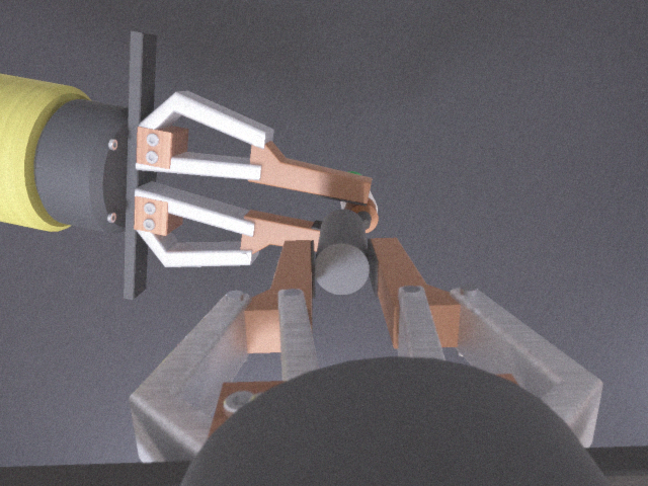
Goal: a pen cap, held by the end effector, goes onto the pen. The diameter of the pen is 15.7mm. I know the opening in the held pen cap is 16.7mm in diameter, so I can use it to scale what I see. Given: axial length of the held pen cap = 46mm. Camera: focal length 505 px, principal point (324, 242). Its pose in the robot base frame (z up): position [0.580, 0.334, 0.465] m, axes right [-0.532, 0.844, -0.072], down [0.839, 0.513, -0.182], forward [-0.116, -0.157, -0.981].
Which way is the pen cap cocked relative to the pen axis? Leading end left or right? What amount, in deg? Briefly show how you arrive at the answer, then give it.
Leading end at (342, 230)
30 mm back along its center line: (342, 254)
If it were straight, that would be at (347, 254)
The difference has a component of 5.4 px left
At about 2.63 px/mm, that's 5.4 / 2.63 = 2.1 mm
Its back end leans asin(2.1 / 30) = 4° that way, so its leading end points right
Answer: right, 4 deg
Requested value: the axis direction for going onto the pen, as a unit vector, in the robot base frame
[-0.37, -0.34, -0.87]
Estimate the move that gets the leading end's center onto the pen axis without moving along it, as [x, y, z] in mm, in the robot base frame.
[-5.9, 8.4, -0.7]
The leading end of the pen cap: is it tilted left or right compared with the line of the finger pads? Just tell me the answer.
right
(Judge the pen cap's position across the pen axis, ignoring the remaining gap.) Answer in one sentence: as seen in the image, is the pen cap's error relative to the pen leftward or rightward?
Its error is leftward.
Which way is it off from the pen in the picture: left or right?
Left
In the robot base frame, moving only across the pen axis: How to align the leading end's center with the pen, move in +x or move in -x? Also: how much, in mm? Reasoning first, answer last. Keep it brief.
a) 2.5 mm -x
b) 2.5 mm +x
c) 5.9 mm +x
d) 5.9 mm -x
Move right ≈ 10.0 mm, along [-0.72, 0.69, 0.04]
Move away from the camera ≈ 2.3 mm, along [0.58, 0.64, -0.50]
x: 10.0 × -0.72 + 2.3 × 0.58 = -5.9 mm
Answer: d
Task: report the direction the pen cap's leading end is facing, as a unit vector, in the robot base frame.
[-0.41, -0.28, -0.87]
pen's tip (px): (365, 224)
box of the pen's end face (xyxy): [359, 219, 370, 229]
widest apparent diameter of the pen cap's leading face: 45 px
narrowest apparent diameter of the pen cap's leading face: 42 px
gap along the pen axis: 6.5 mm
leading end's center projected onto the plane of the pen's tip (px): (342, 225)
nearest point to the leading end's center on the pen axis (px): (366, 229)
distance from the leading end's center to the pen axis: 10.3 mm
